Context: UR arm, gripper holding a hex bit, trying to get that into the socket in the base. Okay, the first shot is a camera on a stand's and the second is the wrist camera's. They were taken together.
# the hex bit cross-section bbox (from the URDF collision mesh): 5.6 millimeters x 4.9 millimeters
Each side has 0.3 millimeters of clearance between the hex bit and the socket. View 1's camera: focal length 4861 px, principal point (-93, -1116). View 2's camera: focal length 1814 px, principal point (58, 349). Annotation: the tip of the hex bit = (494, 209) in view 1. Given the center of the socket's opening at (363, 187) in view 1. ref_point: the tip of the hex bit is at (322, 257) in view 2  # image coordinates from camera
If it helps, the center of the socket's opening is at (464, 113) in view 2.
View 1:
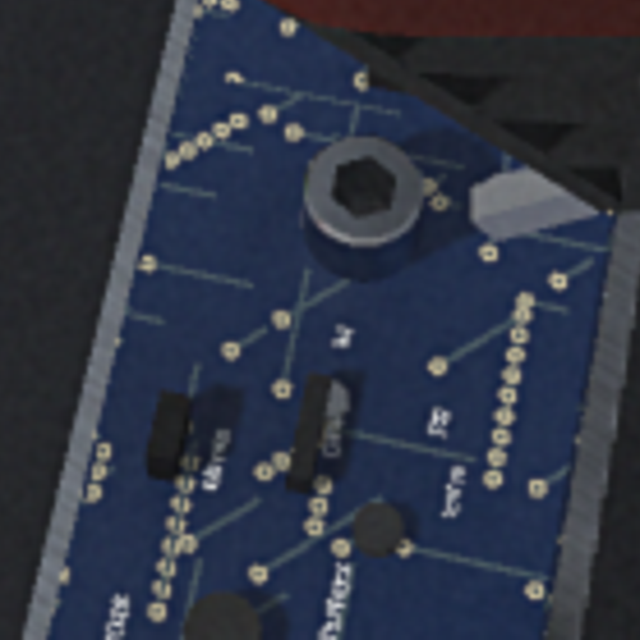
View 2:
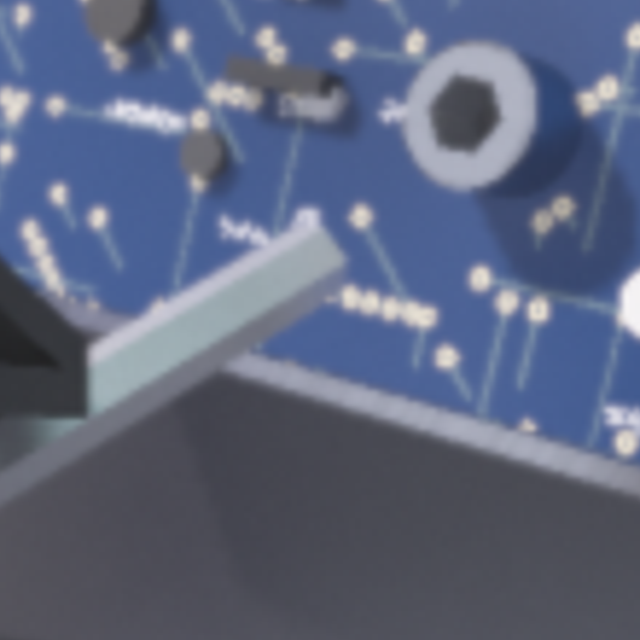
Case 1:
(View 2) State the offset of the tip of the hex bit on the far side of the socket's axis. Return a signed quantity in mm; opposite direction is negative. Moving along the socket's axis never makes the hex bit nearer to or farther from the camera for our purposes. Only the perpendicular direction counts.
4

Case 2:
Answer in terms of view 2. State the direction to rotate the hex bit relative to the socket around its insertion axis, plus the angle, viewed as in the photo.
clockwise, 12°

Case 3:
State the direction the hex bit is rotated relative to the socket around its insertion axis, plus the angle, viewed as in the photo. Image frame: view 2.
counterclockwise, 12°

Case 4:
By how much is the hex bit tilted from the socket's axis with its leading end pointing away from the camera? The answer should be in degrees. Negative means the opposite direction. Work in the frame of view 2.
-9
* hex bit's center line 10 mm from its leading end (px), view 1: (557, 191)
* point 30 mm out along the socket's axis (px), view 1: (370, 22)
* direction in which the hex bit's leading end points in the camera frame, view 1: [-0.43, 0.37, 0.82]
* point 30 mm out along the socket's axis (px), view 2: (212, 41)
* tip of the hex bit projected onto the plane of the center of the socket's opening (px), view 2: (384, 266)
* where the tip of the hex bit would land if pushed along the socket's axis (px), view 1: (490, 252)

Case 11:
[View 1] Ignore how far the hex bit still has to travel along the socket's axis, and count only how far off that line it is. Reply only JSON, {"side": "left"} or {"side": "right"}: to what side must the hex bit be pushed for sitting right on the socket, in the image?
{"side": "left"}

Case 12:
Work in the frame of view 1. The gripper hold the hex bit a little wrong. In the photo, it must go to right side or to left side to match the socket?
Left side
